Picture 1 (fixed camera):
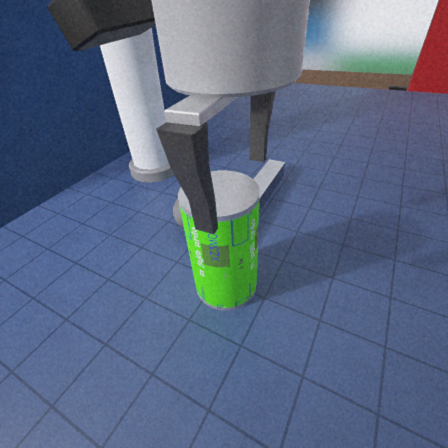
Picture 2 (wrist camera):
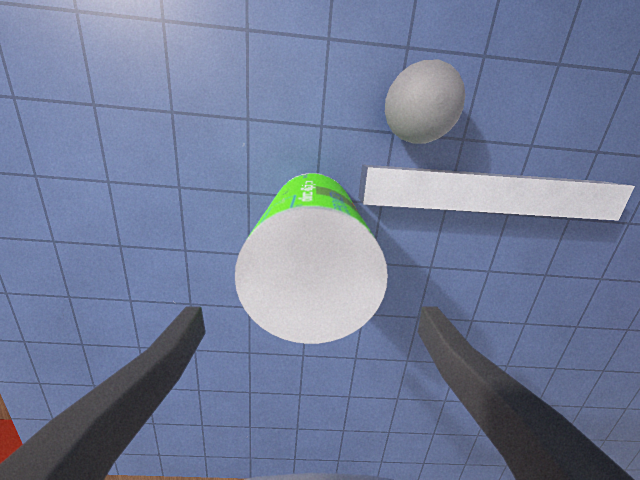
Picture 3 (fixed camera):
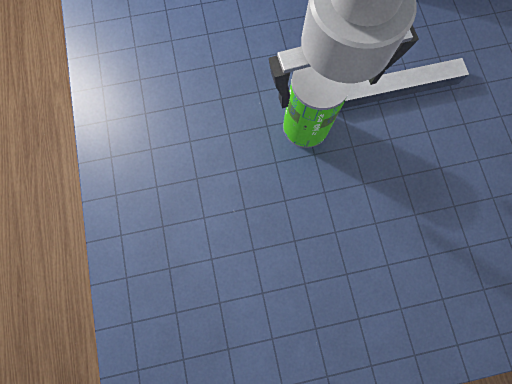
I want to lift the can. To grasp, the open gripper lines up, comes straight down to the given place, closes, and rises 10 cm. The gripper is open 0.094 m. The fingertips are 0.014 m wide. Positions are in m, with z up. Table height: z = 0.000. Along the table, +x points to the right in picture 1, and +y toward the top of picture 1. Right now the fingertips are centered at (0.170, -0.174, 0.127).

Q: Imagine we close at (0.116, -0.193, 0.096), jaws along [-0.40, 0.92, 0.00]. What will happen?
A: The fingers miss it, and close on air.
